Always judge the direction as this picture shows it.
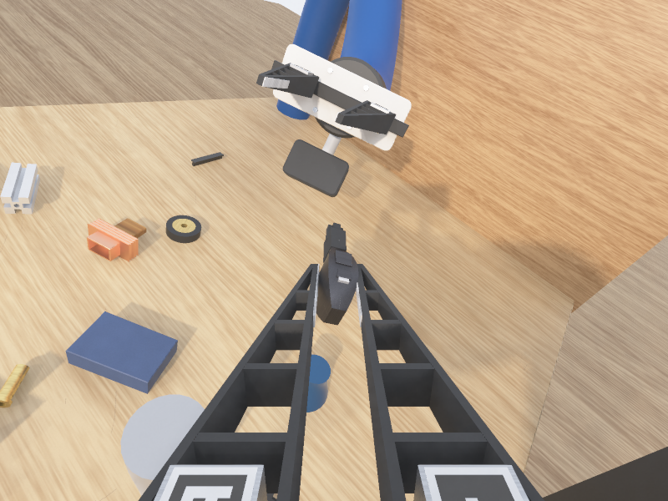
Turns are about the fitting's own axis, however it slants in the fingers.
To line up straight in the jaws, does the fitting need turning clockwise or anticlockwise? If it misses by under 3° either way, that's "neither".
anticlockwise
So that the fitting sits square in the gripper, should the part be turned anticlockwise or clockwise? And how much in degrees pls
19° anticlockwise
